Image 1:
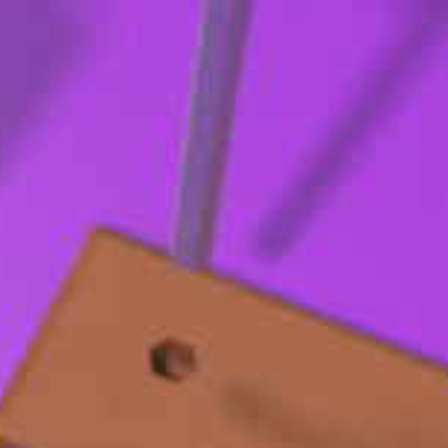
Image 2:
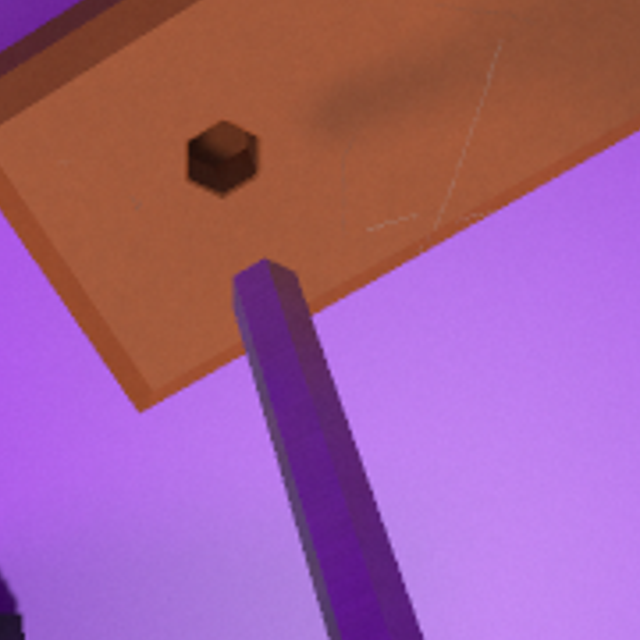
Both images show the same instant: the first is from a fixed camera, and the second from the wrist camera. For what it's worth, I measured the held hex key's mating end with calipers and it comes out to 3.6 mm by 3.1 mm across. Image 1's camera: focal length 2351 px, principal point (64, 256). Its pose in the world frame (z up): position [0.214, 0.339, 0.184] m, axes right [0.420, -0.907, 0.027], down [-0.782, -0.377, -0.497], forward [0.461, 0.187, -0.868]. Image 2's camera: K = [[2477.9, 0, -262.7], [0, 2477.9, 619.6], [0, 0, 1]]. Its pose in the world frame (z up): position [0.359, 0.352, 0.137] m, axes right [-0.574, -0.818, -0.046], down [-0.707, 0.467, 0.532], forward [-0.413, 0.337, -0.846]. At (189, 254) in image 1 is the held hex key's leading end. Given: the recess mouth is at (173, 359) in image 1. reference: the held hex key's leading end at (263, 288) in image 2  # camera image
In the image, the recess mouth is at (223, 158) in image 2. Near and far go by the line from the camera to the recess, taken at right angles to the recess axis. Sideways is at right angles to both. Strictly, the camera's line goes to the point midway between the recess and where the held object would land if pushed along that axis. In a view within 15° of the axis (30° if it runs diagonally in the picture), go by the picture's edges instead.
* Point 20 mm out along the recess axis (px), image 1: (190, 242)
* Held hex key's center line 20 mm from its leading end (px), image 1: (210, 117)
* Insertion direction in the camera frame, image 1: [-0.03, 0.50, 0.87]
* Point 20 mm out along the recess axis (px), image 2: (271, 309)
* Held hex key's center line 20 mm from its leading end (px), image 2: (324, 480)
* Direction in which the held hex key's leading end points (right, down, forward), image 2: [0.05, -0.53, 0.85]
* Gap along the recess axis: 17.8 mm
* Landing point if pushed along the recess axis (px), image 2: (221, 156)
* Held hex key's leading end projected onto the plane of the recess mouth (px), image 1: (174, 357)
